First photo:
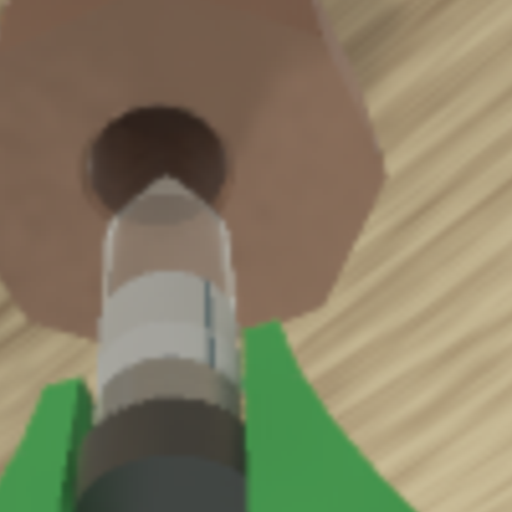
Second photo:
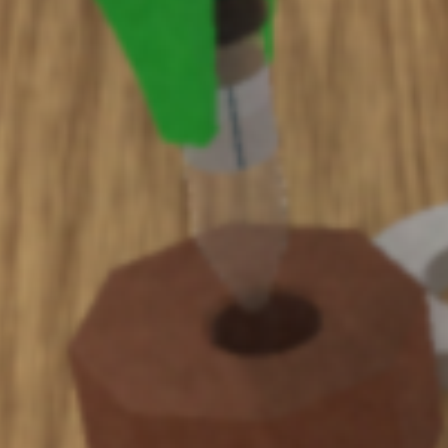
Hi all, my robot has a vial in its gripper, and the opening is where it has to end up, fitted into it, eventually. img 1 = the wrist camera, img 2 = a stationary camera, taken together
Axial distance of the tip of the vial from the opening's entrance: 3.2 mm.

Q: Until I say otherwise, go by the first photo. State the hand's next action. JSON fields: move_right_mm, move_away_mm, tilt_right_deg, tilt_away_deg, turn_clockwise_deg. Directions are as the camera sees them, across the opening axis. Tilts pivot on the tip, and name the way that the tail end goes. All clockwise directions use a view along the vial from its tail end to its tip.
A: {"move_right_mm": -1.1, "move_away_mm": -0.8, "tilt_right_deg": 0, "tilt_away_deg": 0, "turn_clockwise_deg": 0}
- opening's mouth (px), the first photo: x=157, y=172
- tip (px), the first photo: x=166, y=190
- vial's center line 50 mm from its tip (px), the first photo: x=170, y=451
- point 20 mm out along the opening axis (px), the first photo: x=158, y=257
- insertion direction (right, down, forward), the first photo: [0.00, -0.38, 0.92]
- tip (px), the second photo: x=253, y=304
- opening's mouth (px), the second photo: x=265, y=319
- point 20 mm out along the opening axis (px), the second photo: x=248, y=214
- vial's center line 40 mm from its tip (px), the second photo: x=221, y=89
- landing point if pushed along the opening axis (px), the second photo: x=256, y=321
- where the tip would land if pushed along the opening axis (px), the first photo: x=166, y=177
